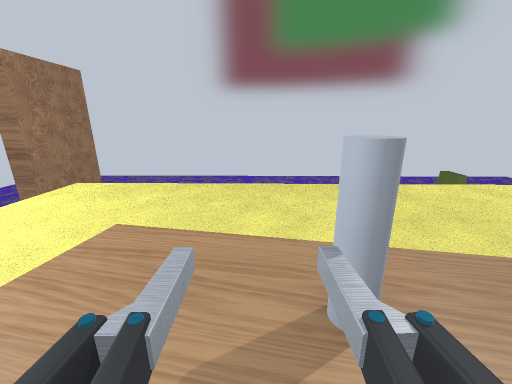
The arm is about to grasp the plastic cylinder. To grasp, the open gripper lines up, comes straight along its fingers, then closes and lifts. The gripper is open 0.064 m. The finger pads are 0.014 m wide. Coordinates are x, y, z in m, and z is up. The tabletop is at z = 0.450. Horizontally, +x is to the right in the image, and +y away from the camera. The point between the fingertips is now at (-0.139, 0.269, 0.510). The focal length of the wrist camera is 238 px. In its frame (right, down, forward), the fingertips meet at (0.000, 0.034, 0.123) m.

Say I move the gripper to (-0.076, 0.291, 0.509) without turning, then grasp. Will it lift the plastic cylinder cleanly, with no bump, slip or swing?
Yes.

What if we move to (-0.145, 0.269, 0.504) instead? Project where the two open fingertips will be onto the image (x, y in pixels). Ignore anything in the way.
(183, 268) and (305, 267)

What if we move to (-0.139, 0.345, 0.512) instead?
(217, 205) and (294, 204)

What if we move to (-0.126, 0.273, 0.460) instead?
(224, 328) and (331, 327)

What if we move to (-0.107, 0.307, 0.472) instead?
(256, 275) and (345, 274)

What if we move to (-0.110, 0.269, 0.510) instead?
(251, 258) and (374, 257)

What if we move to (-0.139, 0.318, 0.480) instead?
(214, 258) and (299, 257)

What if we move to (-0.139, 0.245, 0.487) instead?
(184, 333) and (327, 332)
